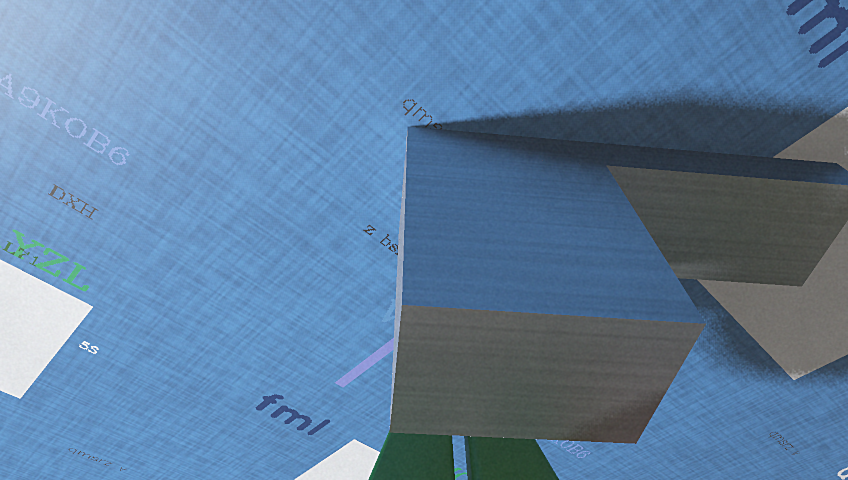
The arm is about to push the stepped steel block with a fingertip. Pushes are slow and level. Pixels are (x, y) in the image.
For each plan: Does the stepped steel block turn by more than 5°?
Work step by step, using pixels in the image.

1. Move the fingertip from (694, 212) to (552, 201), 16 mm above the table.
Center of mass: (555, 252)
Looking along the push, its line passes 7 mm right of the center of mass.
Pushing on the right turns it counterclockwise.
Answer: Yes
